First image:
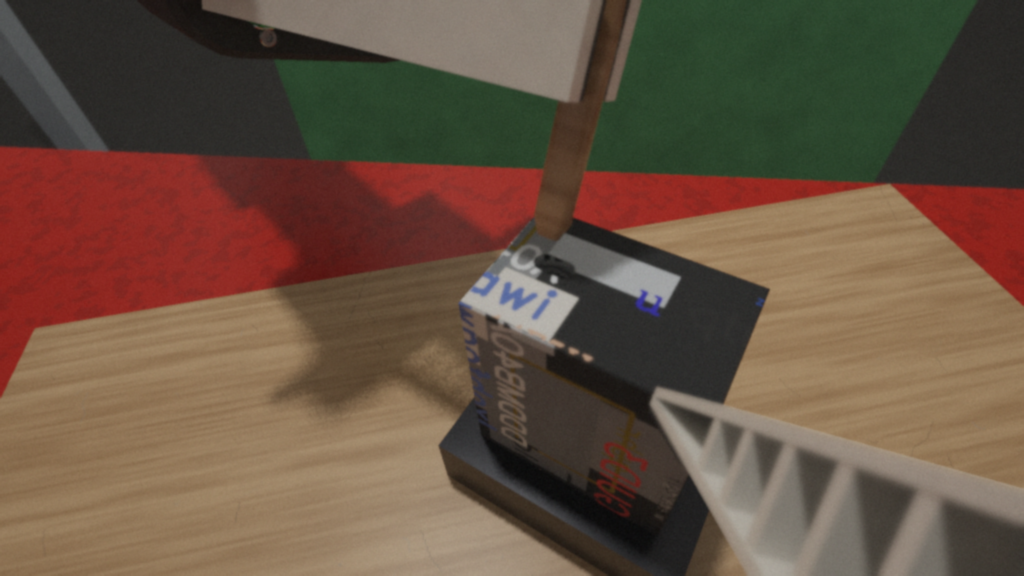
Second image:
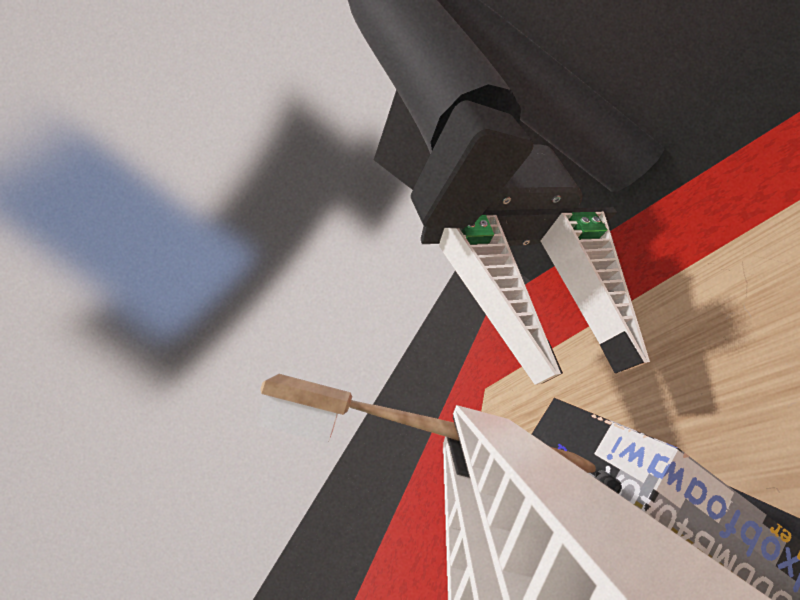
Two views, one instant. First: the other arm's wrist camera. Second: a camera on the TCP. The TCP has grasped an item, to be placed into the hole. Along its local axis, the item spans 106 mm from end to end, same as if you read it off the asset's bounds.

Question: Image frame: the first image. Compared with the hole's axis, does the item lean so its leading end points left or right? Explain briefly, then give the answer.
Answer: Leading end at x=548, y=236
20 mm back along its center line: x=569, y=145
If it were straight, that would be at x=549, y=158
The difference has a component of 19.6 px right
At about 5.19 px/mm, that's 19.6 / 5.19 = 3.8 mm
Its rear end leans asin(3.8 / 20) = 11° that way, so its leading end points left
Answer: Left
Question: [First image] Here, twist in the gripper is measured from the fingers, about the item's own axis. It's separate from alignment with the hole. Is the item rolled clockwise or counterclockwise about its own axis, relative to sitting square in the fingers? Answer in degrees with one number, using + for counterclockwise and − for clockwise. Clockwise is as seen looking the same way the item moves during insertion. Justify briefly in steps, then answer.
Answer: Across its leading end, its midline runs from x=538, y=231 to x=558, y=240
Square in the fingers, that would run from x=540, y=231 to x=557, y=241
So it's rolled about 16° counterclockwise
Answer: 16
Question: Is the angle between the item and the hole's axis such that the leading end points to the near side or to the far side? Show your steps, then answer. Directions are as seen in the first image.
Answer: If it were straight, the item would be seen about 47° from end-on
It's seen about 66° from end-on
Its rear end leans 66 - 47 = 19° to the far side, so its leading end points to the near side
Answer: Near side
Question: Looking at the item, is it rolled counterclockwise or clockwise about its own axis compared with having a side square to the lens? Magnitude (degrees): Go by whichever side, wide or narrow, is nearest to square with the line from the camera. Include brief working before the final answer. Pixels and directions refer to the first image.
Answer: Across its leading end, its midline runs from x=538, y=231 to x=558, y=240
Square to the camera, that would run from x=536, y=233 to x=560, y=238
So it's rolled about 22° clockwise
Answer: Clockwise, 22 degrees
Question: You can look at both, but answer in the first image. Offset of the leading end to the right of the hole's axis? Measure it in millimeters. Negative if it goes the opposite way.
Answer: -1.5
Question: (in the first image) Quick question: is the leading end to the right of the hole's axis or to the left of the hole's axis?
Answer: Left
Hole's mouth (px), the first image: x=554, y=266
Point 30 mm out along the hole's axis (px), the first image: x=557, y=155
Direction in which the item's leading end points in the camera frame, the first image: [-0.18, 0.84, 0.51]
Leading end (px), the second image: x=589, y=465
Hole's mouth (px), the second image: x=607, y=482
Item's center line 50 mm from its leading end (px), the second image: x=443, y=427
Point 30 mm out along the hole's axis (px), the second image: x=536, y=429
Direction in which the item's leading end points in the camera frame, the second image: [0.96, 0.27, 0.06]
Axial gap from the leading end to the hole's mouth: 9.4 mm
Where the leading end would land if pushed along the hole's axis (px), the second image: x=611, y=482
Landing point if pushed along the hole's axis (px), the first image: x=547, y=266
